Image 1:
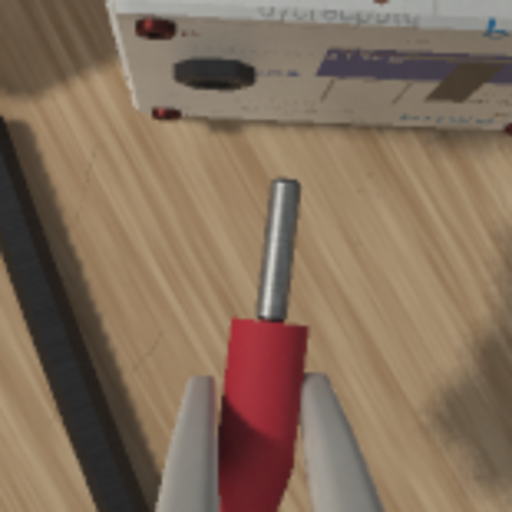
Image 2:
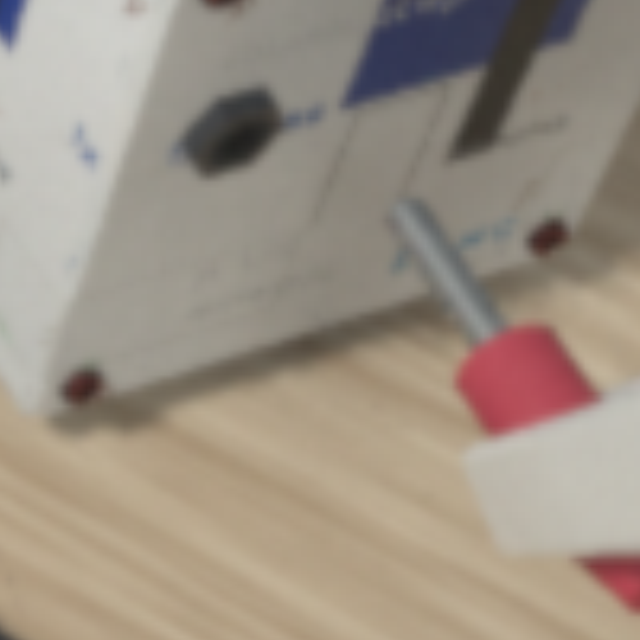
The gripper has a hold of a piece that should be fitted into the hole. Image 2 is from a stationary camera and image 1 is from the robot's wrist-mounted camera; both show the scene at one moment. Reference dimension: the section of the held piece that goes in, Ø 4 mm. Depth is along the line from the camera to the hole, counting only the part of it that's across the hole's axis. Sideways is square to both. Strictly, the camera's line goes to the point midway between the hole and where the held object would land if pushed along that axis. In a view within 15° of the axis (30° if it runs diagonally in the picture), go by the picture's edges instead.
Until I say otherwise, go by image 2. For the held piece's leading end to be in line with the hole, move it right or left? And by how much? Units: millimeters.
Left, 7.7 mm
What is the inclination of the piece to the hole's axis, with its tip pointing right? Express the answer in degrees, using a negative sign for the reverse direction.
3
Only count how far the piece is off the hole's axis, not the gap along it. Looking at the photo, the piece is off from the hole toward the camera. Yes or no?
No
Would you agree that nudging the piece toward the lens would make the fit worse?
No
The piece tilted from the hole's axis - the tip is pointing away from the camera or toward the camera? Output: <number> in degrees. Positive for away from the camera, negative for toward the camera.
2
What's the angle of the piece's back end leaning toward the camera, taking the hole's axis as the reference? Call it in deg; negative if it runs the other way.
2
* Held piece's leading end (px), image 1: (286, 179)
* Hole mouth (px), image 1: (213, 84)
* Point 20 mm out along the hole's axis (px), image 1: (206, 241)
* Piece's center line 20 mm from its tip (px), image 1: (268, 337)
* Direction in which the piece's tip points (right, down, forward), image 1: [0.12, -0.96, 0.27]
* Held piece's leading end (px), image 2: (401, 208)
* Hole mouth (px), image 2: (241, 143)
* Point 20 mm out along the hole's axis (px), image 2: (363, 303)
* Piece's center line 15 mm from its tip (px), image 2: (487, 333)
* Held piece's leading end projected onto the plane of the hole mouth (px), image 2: (329, 117)
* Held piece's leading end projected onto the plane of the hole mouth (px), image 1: (289, 88)
